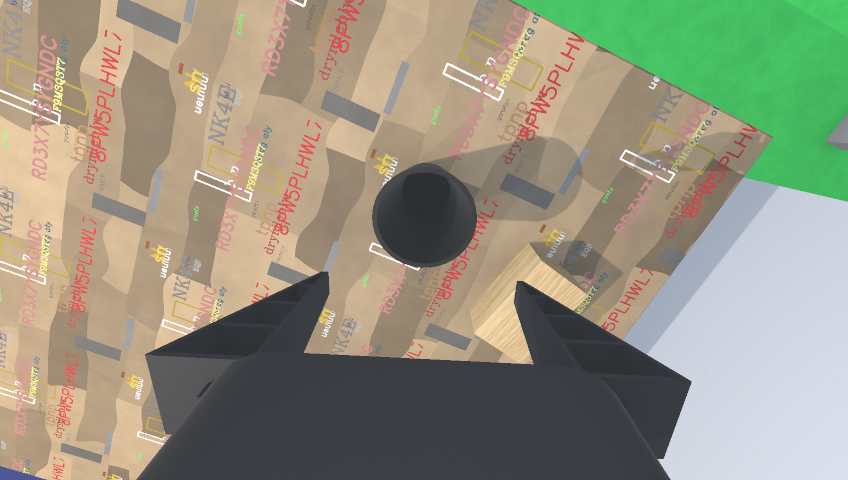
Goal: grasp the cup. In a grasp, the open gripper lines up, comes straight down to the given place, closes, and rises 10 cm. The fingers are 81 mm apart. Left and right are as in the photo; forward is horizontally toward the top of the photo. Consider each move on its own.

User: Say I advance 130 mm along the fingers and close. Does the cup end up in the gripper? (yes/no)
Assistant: yes

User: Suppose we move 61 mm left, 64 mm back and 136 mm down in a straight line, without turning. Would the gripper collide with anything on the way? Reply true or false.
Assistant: false

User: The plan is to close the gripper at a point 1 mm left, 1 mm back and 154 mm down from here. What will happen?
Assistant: It's held firmly, and lifts cleanly.

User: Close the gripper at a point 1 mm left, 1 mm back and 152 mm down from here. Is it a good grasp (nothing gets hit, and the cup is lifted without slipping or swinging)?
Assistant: Yes

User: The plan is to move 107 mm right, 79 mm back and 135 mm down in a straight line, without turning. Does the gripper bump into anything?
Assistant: No
